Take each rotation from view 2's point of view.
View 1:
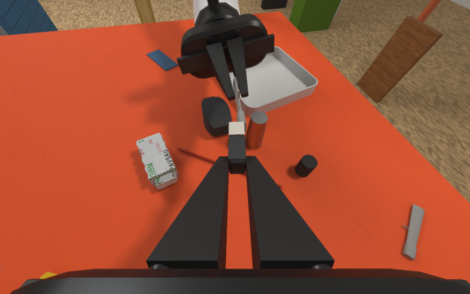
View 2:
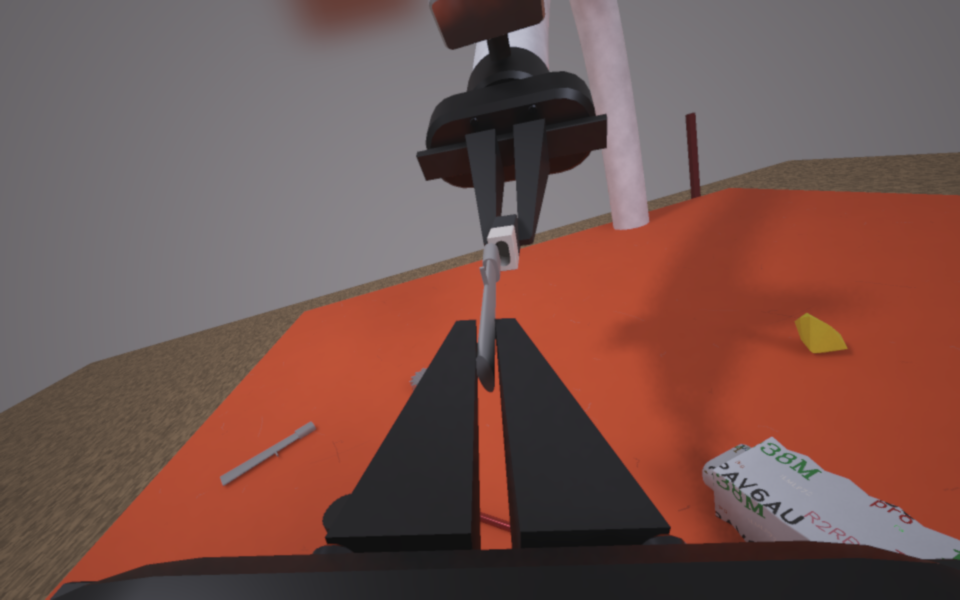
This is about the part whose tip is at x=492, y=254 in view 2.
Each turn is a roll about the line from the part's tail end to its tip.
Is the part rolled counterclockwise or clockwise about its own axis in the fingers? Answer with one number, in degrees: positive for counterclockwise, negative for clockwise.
11
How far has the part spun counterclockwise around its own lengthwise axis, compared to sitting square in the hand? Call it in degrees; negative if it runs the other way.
11
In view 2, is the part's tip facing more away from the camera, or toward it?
away
